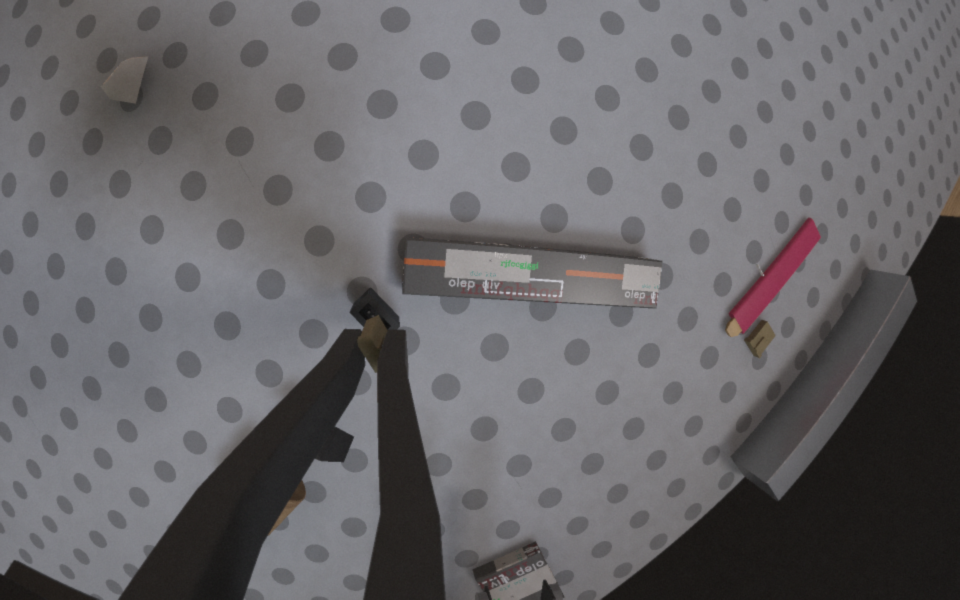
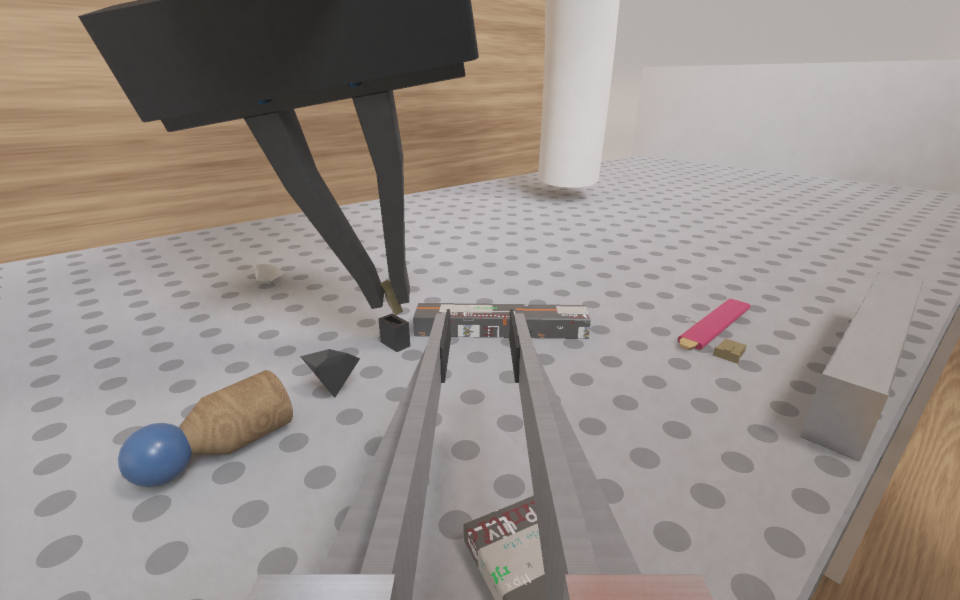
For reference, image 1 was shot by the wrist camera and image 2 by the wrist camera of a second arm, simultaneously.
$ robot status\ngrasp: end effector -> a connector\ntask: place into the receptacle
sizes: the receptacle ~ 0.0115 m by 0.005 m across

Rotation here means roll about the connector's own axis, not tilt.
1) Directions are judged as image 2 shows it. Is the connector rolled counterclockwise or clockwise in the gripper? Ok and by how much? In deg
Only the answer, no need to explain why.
counterclockwise, 24.7°
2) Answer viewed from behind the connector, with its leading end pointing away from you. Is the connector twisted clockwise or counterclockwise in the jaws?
counterclockwise
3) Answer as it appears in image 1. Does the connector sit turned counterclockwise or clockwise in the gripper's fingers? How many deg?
counterclockwise, 24.7°
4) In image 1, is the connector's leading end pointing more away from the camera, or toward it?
away
